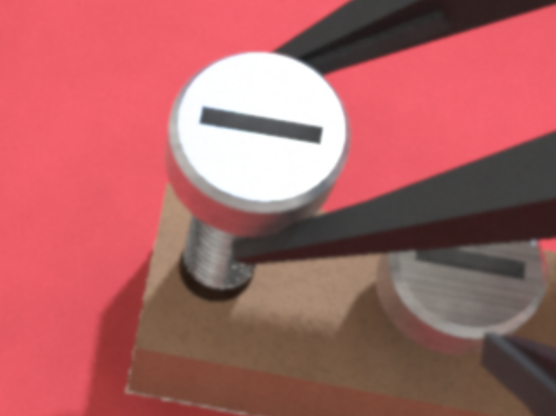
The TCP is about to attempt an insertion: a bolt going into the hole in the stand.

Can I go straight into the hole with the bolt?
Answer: Yes. It's lined up and straight, so push it straight in.
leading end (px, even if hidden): (220, 255)
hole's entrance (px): (216, 266)
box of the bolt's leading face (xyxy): [186, 223, 255, 287]
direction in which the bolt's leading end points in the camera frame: [0.02, 0.31, 0.95]
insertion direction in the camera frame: [0.02, 0.31, 0.95]
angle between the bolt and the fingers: 54 degrees
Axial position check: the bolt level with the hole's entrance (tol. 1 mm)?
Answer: no
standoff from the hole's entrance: 6 mm
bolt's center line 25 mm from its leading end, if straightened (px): (237, 202)
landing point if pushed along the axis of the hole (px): (216, 266)
